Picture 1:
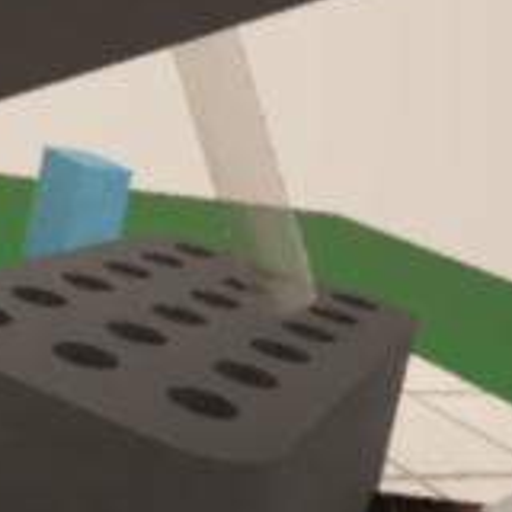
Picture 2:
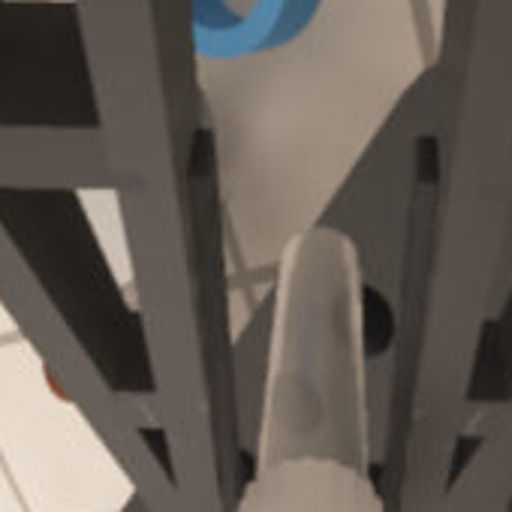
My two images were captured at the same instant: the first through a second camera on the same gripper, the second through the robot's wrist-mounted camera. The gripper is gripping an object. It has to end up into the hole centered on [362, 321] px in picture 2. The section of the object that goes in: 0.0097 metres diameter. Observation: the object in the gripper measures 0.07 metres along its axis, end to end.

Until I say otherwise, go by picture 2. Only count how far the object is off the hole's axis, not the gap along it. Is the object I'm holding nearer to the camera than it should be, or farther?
It's nearer than it should be.
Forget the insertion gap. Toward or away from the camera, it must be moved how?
Away from the camera
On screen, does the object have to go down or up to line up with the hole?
Down
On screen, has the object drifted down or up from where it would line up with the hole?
Up
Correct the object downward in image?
Yes
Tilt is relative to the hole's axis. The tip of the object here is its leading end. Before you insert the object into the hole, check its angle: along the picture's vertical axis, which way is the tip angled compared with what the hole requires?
Up
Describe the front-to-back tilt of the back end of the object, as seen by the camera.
Leaning toward the camera
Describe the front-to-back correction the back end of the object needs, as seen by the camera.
Leaning away from the camera
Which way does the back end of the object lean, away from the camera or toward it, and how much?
Toward the camera, 22 degrees.
